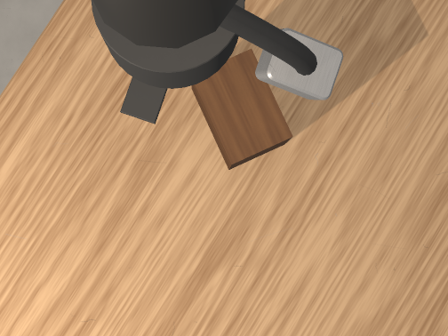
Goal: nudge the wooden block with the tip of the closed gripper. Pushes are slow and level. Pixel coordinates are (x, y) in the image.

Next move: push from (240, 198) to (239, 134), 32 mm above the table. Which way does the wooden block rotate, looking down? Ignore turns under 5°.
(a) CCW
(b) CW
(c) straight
c
